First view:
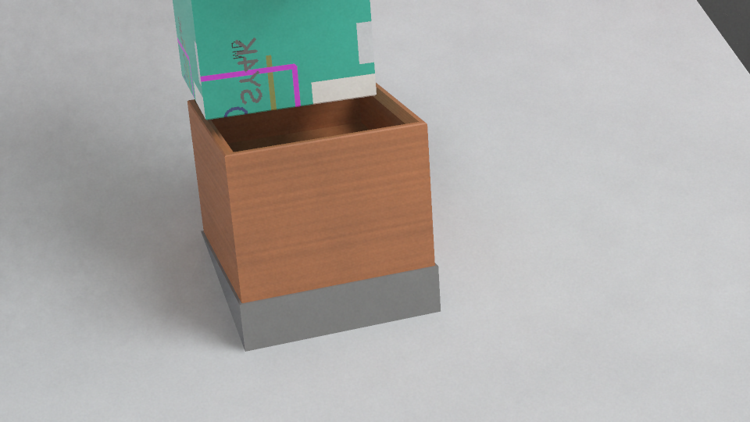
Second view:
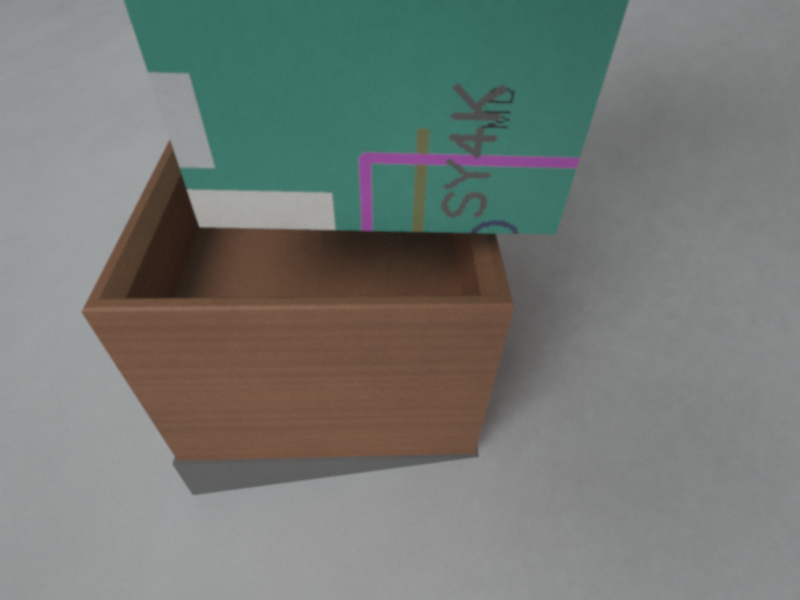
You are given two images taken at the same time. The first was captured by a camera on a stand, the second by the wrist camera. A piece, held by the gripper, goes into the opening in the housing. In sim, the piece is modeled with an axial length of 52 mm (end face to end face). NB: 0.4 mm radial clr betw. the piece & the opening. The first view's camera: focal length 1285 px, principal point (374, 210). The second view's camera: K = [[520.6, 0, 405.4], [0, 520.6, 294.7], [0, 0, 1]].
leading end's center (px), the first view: (275, 85)
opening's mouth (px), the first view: (301, 110)
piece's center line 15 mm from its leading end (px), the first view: (270, 34)
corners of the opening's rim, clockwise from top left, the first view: (201, 101), (357, 77), (409, 120), (235, 149)
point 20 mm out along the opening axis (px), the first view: (295, 42)
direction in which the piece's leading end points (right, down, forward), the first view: [0.07, 0.93, 0.37]
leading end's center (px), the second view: (384, 139)
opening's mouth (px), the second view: (317, 181)
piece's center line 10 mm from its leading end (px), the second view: (383, 80)
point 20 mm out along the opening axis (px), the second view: (304, 59)
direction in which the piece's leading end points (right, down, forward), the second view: [-0.03, 0.68, 0.73]
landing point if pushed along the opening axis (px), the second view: (384, 166)
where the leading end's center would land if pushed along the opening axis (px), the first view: (276, 103)
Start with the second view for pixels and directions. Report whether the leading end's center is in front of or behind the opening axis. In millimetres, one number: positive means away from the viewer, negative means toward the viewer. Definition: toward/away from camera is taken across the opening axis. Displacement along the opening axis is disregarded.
+3.8
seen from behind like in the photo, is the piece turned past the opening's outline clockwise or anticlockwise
clockwise
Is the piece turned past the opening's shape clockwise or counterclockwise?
clockwise
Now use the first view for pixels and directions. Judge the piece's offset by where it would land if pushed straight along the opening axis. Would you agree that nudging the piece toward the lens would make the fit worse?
No
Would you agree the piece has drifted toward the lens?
No
